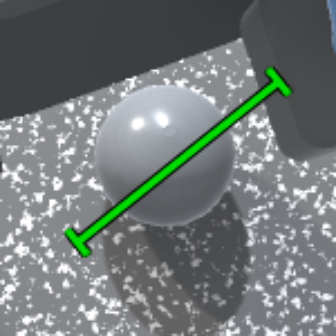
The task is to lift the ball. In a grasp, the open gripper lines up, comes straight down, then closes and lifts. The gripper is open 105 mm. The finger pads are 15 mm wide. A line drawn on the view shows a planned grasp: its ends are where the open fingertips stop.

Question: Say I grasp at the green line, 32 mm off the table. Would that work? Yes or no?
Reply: Yes
